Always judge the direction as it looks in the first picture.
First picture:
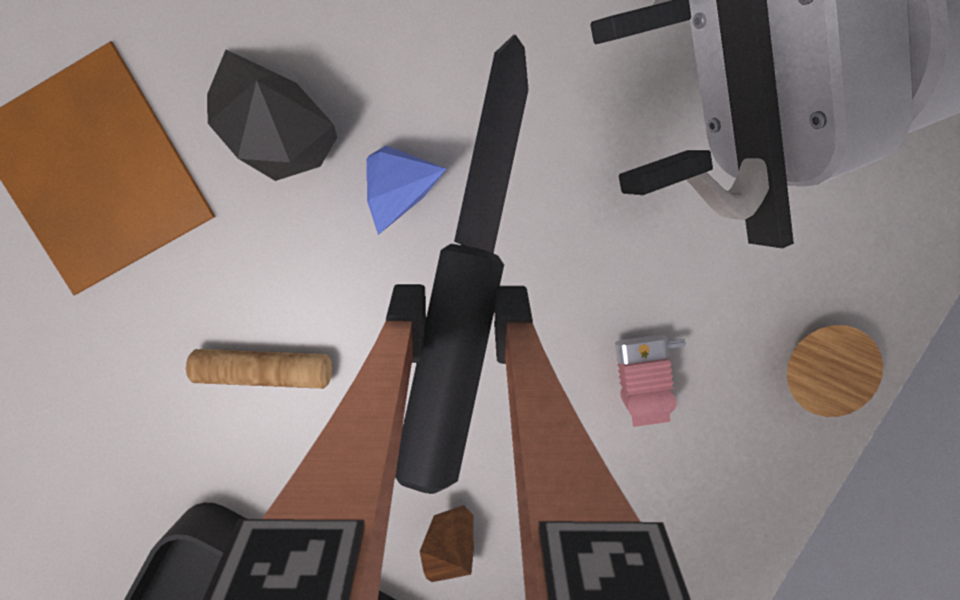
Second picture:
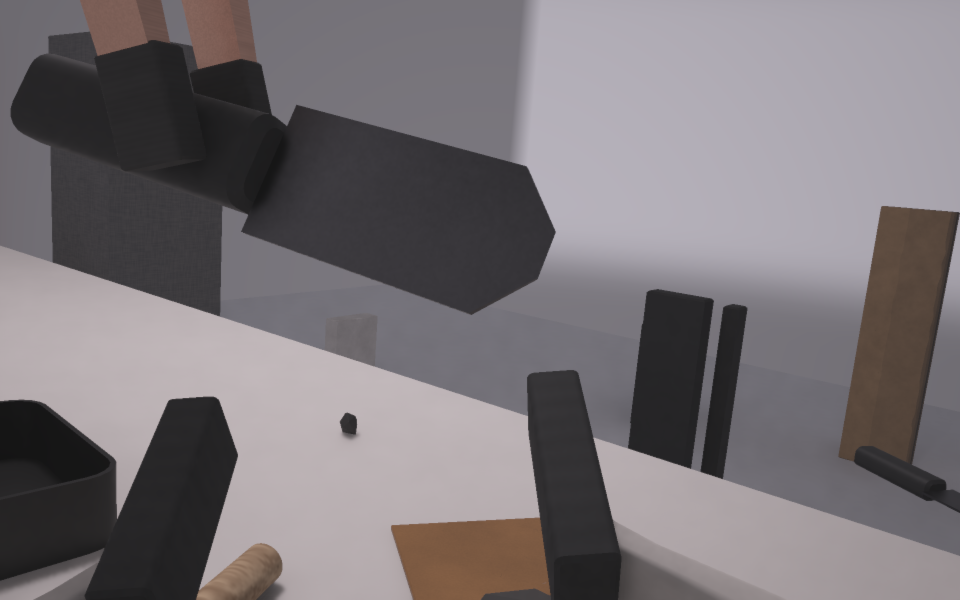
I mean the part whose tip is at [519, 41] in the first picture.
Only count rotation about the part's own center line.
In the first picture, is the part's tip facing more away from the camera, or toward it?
away
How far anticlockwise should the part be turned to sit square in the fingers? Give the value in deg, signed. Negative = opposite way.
-22
